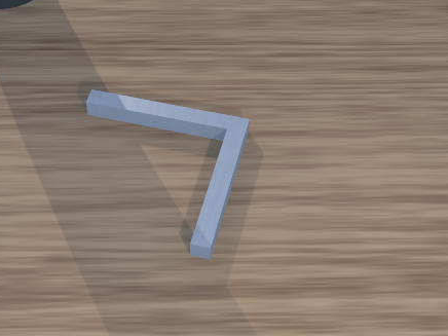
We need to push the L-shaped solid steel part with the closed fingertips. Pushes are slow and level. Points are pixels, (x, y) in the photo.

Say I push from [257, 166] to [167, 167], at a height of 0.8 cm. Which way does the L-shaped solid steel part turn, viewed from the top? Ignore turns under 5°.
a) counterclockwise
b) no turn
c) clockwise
c
